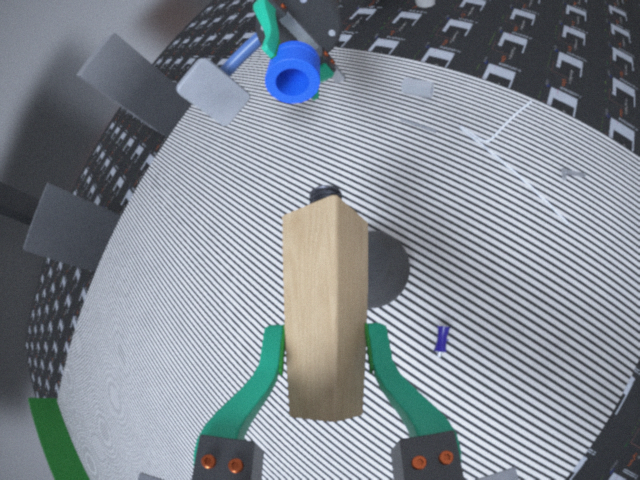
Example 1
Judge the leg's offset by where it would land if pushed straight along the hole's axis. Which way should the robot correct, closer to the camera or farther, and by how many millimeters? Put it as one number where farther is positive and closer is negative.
-28 mm
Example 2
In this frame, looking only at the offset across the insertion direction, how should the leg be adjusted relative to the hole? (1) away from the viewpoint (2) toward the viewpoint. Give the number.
2
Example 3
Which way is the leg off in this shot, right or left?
It's off to the right.
